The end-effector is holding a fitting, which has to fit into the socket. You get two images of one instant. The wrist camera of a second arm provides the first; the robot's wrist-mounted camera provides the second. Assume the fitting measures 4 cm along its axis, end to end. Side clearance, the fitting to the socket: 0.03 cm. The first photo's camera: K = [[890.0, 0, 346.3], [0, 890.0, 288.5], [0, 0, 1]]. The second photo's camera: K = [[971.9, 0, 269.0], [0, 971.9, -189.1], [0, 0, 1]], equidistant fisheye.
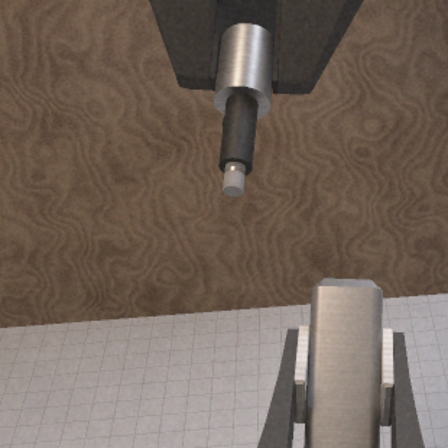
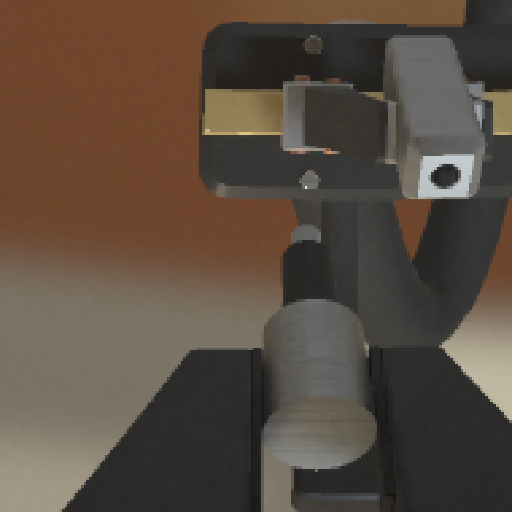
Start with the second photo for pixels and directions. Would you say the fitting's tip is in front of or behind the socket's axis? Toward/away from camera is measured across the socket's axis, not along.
in front
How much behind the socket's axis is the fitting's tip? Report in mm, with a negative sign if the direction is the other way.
-11.6
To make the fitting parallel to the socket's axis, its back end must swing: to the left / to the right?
left
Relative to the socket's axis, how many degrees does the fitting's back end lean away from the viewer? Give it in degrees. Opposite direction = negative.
-7.1
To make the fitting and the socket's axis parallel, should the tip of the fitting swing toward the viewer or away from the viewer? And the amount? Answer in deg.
7.1 deg toward
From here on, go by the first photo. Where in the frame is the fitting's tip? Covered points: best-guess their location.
[232, 191]
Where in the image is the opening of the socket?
[347, 286]
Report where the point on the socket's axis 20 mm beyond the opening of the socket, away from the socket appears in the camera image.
[350, 192]
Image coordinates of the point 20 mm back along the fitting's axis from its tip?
[241, 113]
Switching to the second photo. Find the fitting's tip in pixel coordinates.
[305, 236]
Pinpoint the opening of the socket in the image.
[445, 176]
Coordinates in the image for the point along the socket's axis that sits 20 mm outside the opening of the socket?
[465, 255]
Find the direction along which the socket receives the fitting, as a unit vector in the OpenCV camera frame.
[0.00, -0.29, 0.96]
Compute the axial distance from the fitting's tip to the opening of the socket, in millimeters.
22.5
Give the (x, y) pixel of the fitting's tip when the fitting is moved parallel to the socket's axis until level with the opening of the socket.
[301, 145]
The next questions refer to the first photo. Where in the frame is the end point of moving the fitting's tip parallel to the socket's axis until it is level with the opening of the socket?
[224, 293]
